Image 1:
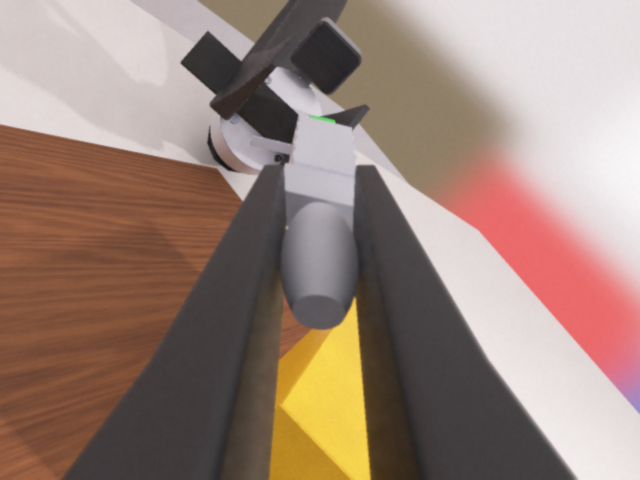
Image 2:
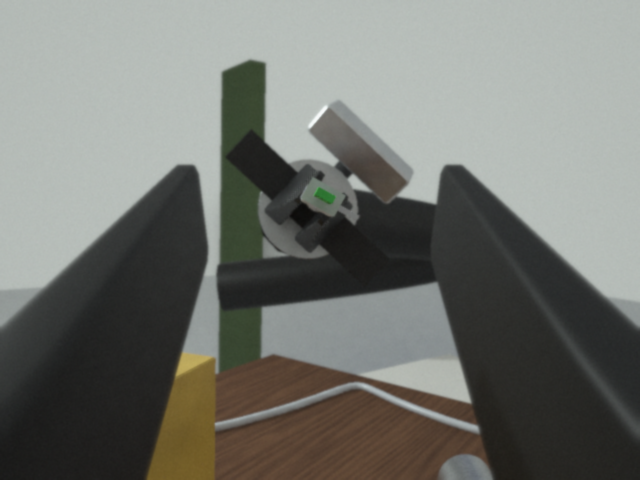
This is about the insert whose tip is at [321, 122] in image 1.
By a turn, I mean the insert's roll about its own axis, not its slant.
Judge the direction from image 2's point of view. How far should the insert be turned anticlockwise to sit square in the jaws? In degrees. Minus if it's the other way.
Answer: -13.9
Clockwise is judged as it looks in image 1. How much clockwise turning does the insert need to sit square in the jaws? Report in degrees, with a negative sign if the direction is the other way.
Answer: -13.9
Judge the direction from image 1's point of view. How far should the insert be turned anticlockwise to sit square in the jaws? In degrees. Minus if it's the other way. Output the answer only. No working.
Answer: 13.9
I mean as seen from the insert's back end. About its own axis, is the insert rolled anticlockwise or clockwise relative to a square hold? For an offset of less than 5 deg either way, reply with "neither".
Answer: clockwise
